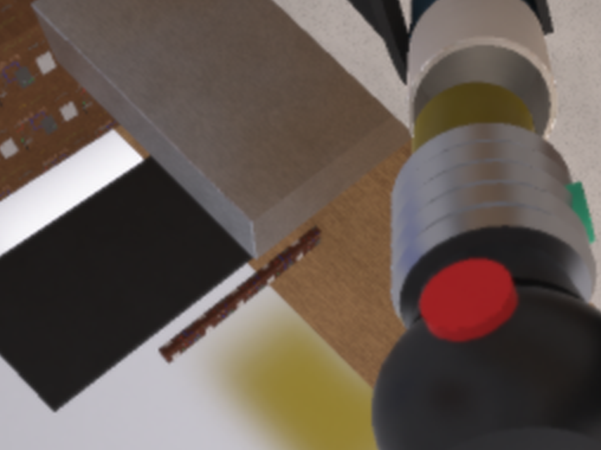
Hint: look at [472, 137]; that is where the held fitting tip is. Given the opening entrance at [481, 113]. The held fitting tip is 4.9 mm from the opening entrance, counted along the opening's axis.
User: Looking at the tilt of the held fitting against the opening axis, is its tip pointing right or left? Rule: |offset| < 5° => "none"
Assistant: none
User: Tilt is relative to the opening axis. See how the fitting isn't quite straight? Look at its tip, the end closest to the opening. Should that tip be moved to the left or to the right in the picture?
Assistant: Right
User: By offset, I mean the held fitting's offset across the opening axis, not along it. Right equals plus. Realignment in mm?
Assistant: 2 mm
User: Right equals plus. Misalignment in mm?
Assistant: -2 mm
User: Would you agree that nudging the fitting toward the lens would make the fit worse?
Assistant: No
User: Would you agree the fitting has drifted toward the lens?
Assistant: No
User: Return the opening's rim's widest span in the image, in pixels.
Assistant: 139 px
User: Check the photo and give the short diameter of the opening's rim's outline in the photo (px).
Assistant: 126 px
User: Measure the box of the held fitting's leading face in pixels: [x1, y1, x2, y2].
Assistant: [415, 81, 530, 186]
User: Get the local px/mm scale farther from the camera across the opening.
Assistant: 4.3
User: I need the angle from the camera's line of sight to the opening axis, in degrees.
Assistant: 30°
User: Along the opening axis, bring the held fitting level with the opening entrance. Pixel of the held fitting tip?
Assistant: [471, 124]
